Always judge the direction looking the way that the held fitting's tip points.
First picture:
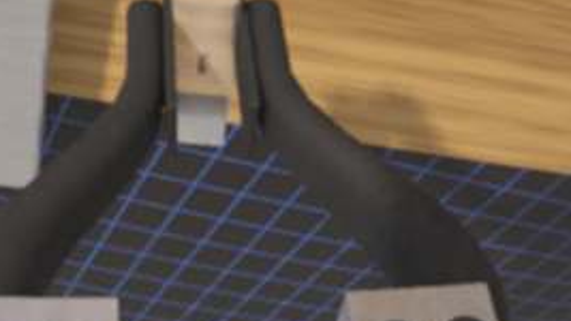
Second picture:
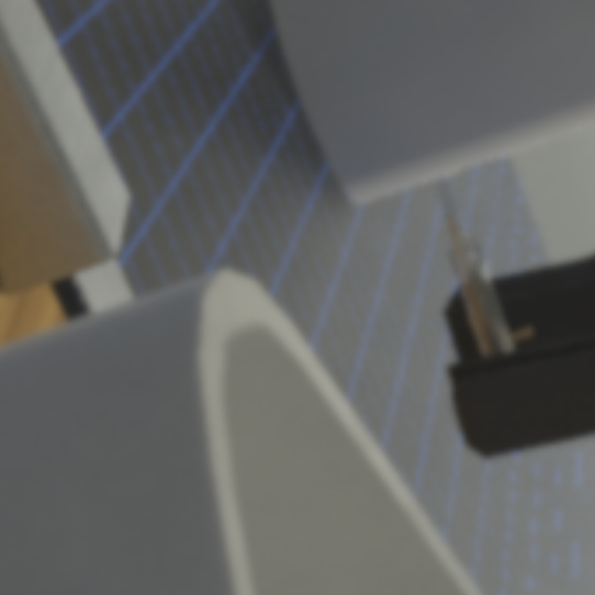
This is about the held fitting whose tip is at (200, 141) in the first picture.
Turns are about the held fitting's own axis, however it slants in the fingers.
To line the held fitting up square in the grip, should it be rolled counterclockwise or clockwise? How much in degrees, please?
Counterclockwise, 8°
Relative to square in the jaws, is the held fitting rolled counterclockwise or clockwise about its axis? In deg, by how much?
Clockwise, 8°
